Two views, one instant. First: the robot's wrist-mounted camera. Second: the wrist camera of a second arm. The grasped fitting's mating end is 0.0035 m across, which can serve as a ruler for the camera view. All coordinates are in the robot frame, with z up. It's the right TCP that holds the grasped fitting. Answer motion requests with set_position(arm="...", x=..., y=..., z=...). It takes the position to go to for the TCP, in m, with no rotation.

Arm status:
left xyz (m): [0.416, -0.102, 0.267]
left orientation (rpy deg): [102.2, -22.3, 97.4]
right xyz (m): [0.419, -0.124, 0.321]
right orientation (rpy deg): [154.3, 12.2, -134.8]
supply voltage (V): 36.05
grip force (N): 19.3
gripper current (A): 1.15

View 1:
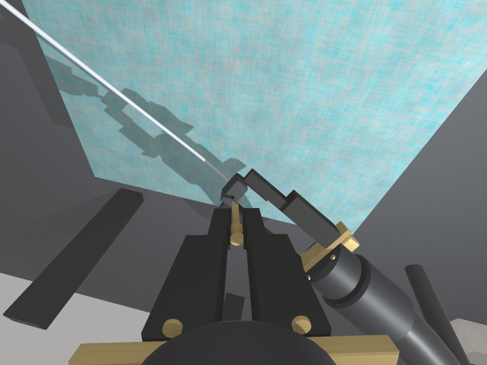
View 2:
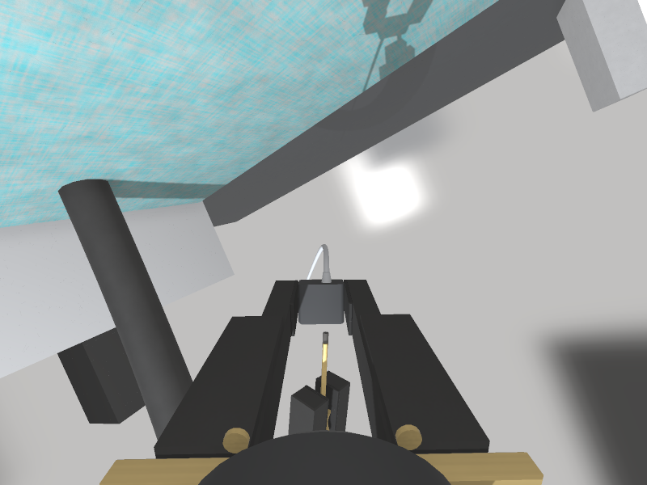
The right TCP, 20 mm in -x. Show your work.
Now at [0.419, -0.124, 0.321]
Move by [-0.020, 0.000, 0.000]
x: 0.419 - 0.020 = 0.399
y: -0.124 + 0.000 = -0.124
z: 0.321 + 0.000 = 0.321
=> set_position(arm="right", x=0.399, y=-0.124, z=0.321)
